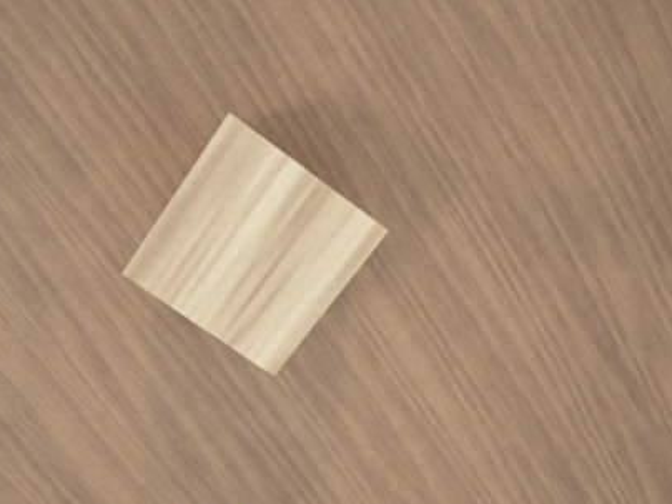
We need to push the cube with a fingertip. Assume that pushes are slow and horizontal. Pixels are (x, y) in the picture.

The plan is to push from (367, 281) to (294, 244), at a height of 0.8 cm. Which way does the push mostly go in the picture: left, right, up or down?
left

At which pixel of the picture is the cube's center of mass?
(254, 237)

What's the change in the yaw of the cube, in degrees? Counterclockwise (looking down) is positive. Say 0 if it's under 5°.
0
